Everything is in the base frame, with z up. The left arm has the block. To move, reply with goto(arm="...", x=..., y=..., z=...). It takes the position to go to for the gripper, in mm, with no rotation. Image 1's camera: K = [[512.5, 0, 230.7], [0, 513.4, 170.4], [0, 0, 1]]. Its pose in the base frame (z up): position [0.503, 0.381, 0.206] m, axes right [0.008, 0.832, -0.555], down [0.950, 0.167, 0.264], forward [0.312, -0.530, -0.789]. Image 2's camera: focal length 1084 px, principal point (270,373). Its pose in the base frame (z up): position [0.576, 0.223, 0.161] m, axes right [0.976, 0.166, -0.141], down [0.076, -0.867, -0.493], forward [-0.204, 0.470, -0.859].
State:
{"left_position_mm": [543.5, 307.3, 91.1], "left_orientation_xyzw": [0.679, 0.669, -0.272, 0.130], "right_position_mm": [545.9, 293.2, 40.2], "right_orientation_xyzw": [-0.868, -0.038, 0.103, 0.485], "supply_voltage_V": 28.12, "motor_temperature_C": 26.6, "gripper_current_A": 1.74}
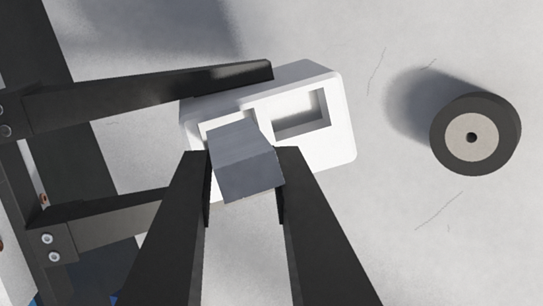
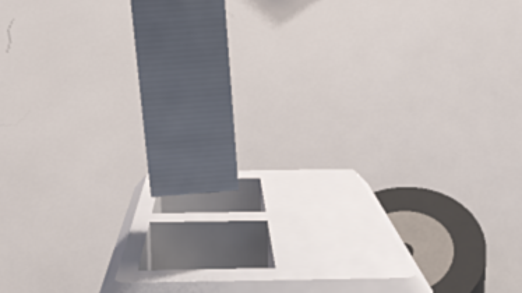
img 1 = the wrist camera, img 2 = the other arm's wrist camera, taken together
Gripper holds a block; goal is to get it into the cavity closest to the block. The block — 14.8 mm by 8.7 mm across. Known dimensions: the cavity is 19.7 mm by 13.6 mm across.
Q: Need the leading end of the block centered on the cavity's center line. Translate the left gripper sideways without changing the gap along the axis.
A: goto(arm="left", x=544.8, y=307.5, z=90.9)
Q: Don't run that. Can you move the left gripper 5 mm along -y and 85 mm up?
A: goto(arm="left", x=543.5, y=302.3, z=176.1)
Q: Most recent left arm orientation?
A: [0.679, 0.669, -0.272, 0.130]
